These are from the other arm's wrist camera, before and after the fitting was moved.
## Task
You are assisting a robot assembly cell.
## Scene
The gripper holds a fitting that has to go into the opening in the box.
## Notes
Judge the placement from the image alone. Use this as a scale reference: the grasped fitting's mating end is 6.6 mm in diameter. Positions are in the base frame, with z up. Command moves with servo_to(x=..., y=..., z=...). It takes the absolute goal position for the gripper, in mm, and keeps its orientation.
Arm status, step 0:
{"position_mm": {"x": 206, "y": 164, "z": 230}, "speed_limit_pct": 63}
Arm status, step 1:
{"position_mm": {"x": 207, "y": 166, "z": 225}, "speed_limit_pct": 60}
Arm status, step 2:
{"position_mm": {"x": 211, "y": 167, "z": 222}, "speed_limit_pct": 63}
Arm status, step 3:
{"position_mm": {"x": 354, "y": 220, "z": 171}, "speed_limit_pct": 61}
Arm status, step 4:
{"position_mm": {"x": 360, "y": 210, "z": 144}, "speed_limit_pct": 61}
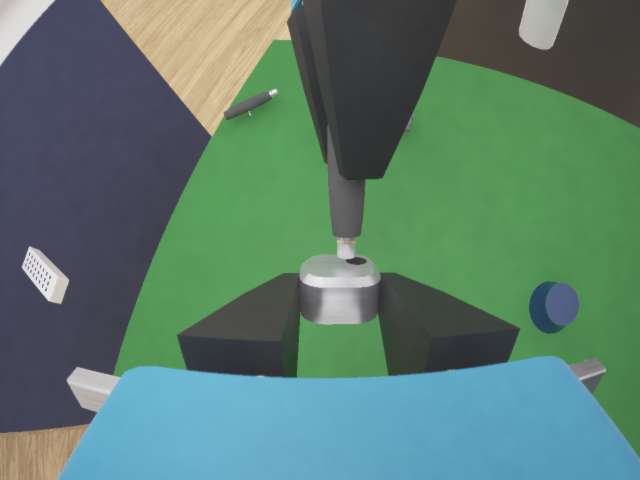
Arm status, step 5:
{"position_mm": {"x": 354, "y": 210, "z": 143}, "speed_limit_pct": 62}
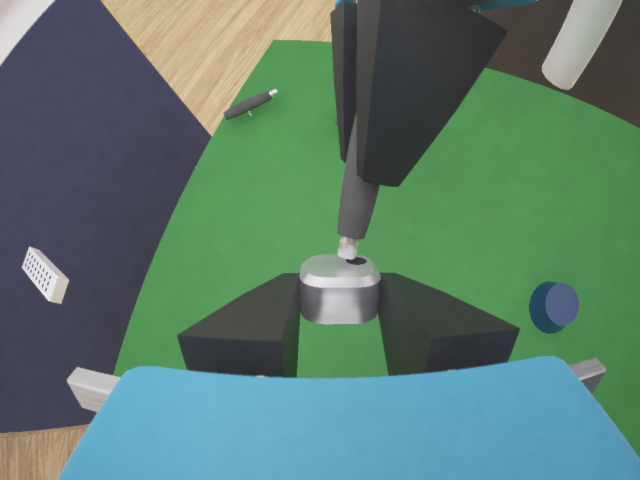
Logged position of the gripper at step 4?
{"x": 360, "y": 210, "z": 144}
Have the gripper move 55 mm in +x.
servo_to(x=409, y=210, z=143)
